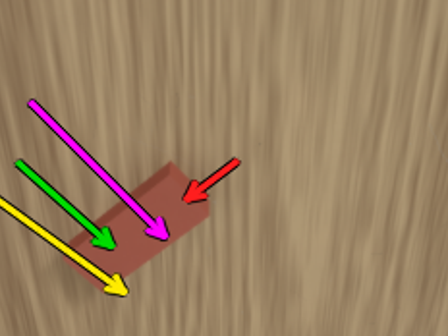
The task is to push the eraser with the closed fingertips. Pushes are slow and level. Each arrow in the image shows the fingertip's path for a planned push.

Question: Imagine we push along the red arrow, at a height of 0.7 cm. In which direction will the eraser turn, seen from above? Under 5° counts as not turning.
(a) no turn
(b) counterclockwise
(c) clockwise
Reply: a
